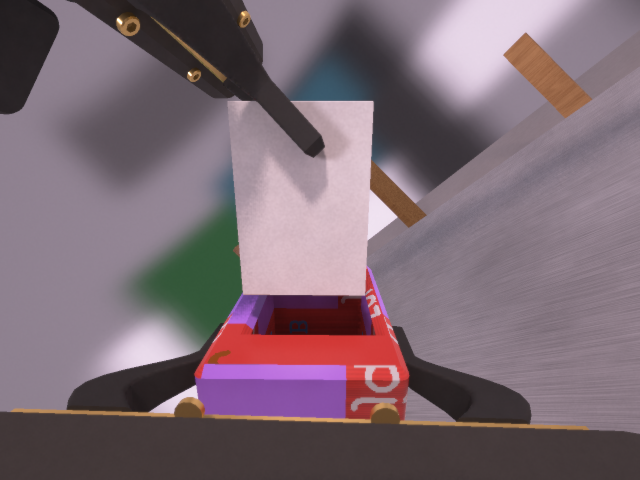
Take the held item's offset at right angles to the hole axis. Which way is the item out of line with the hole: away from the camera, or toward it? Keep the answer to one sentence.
It is out of line away from the camera.
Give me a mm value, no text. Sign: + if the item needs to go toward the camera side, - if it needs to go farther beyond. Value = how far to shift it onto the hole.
3.7
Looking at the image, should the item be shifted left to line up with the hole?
No
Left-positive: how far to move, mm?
-2.5 mm
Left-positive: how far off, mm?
2.5 mm
